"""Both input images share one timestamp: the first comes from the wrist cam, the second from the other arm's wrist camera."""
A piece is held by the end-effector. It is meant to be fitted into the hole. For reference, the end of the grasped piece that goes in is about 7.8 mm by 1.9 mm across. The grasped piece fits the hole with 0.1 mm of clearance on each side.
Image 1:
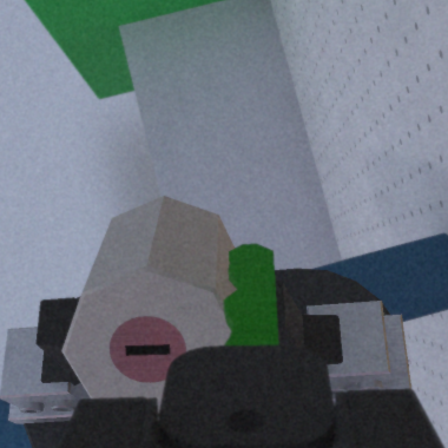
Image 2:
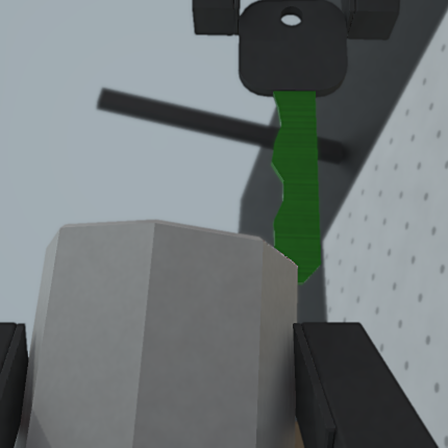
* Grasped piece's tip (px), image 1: (250, 248)
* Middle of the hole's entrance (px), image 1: (147, 349)
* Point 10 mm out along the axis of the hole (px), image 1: (141, 382)
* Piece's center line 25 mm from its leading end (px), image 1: (248, 323)
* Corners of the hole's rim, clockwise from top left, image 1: (125, 345), (169, 344), (170, 354), (126, 355)
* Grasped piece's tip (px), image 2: (295, 283)
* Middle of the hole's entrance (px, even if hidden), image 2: (162, 252)
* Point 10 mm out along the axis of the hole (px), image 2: (169, 179)
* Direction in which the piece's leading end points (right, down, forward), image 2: [-0.07, 0.92, -0.39]
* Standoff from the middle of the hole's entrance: 1.0 mm
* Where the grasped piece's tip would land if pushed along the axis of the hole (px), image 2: (295, 289)
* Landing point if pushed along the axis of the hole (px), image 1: (250, 246)
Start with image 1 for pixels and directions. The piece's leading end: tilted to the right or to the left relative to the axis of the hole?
Right
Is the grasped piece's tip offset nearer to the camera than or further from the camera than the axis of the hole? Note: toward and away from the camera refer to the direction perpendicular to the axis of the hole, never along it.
Nearer
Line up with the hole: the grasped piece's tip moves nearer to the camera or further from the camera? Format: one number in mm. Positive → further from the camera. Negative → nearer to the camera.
21.9
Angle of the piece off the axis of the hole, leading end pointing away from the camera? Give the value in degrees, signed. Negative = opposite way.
0.6
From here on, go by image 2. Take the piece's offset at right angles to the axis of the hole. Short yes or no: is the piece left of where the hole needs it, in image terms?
No
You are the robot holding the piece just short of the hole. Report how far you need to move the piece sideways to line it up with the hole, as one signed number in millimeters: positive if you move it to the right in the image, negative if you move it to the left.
-18.9 mm
